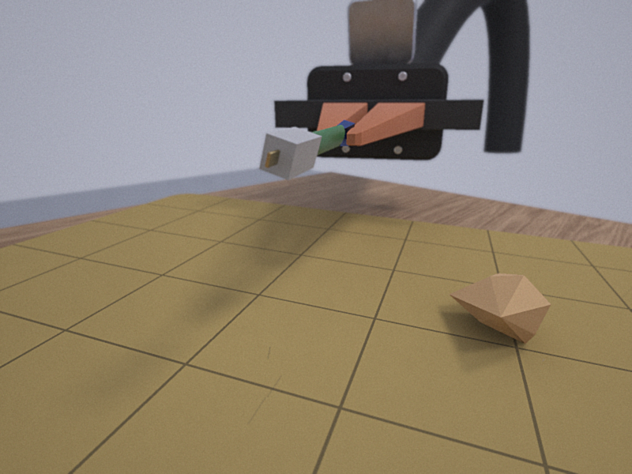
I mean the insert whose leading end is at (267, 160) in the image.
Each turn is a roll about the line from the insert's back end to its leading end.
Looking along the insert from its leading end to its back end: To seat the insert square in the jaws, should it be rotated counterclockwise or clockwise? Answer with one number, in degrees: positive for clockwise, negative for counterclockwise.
-16.0

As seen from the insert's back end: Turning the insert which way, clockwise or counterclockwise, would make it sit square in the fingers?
clockwise

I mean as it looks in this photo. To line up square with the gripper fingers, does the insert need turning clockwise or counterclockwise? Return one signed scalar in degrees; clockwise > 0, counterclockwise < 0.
-16.0
